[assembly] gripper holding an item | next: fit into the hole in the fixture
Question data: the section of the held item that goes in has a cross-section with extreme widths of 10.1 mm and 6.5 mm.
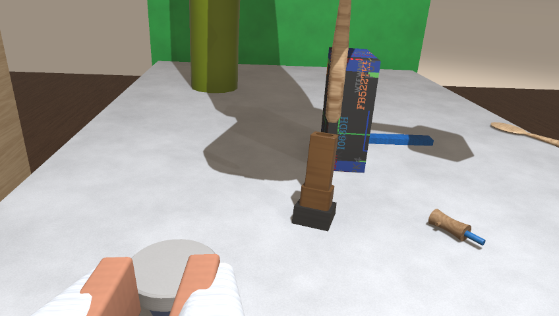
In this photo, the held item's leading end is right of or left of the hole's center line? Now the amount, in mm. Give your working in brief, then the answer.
Leading end at [332, 121], hole at [324, 134]
Gap along the axis ≈ 7.4 mm
Pushed straight in, it lands at [330, 132]
Its miss has a component of 6.0 px right
Scale that way ≈ 1.51 px/mm
Offset = 6.0 / 1.51 = 4.0 mm
Final answer: right, 4.0 mm
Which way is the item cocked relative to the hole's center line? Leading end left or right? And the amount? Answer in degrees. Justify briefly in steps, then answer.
Leading end at [332, 121]
50 mm back along its center line: [340, 45]
If it were straight, that would be at [342, 44]
The difference has a component of 1.8 px left
At about 1.6 px/mm, that's 1.8 / 1.6 = 1.1 mm
Its back end leans asin(1.1 / 50) = 1° that way, so its leading end points right
Final answer: right, 1 degree
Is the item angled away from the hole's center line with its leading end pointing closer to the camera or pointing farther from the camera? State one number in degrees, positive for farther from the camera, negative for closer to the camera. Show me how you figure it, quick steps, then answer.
If it were straight, the item would be seen about 80° from end-on
It's seen about 73° from end-on
Its back end leans 80 - 73 = 7° closer to the camera, so its leading end points farther from the camera
Final answer: 7
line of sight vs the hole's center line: 78 degrees
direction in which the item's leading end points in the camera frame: [-0.05, 0.92, 0.39]
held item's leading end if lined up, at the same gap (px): [326, 123]
